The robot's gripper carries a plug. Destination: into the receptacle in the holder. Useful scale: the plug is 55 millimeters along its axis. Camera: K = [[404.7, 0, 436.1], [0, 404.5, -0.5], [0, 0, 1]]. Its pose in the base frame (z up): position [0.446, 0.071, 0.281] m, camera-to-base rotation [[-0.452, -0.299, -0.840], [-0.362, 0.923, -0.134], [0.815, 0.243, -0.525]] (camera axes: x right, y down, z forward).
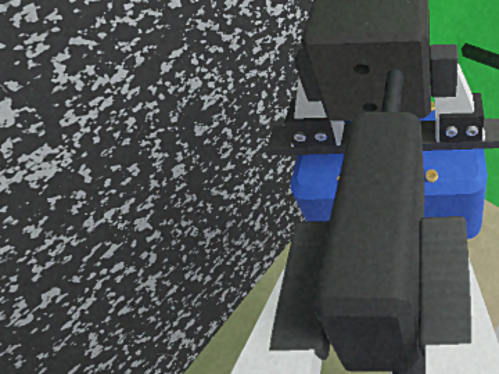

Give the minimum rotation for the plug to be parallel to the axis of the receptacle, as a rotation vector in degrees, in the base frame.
[-1, -3, 5]
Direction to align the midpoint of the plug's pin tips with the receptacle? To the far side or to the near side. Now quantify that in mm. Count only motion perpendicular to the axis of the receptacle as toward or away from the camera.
9.1 mm to the far side
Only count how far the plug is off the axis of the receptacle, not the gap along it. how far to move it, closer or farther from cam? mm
farther, 9.1 mm
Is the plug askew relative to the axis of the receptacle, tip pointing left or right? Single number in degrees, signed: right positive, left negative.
3
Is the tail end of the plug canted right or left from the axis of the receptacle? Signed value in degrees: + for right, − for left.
-3
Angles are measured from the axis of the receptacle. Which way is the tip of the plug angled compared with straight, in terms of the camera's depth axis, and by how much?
Away from the camera, 5°
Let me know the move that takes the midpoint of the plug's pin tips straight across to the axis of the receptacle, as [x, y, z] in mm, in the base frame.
[-0.9, 8.8, -9.8]
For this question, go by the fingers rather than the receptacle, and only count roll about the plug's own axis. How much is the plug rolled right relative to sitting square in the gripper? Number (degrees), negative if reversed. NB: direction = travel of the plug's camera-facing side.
0
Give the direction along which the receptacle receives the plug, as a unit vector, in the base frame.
[-0.44, -0.69, -0.58]
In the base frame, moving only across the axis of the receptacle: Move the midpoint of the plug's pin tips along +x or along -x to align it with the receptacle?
-x
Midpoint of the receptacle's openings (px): (366, 89)
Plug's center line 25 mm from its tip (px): (388, 181)
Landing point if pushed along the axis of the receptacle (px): (399, 72)
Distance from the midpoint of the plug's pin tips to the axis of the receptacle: 13.2 mm
